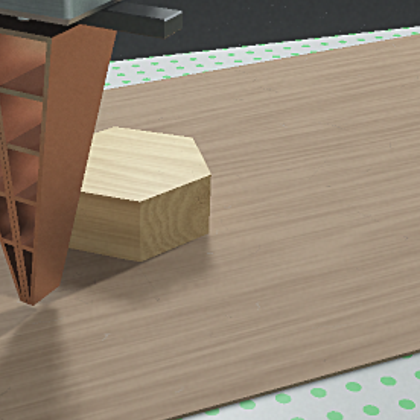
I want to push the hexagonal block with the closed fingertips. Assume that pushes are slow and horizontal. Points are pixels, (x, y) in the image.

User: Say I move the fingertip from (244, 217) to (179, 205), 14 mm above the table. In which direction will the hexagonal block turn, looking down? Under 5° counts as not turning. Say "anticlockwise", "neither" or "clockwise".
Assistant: neither
